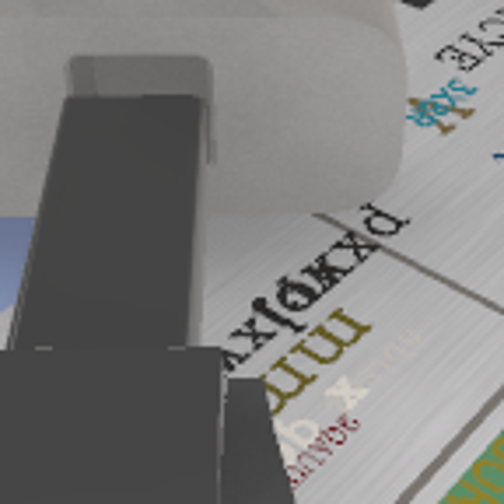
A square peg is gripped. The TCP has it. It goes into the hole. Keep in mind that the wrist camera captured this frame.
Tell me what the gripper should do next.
It's lined up and straight, so slide it straight in.
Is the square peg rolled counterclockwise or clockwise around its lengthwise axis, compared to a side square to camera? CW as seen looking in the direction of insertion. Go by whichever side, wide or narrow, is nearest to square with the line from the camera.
Counterclockwise
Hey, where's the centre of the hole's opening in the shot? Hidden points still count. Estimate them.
(142, 116)
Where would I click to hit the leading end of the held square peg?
(138, 148)
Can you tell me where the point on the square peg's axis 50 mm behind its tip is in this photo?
(103, 408)
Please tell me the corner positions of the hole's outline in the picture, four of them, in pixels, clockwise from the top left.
(67, 59), (206, 58), (211, 169), (83, 169)
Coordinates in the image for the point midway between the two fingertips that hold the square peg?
(105, 401)
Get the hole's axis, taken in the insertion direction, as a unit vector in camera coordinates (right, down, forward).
[-0.03, -0.66, 0.75]
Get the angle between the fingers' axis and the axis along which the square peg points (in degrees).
19°
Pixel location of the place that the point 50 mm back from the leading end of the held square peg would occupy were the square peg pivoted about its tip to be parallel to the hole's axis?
(103, 408)
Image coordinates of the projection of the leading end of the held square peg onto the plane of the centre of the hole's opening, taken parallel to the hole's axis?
(142, 116)
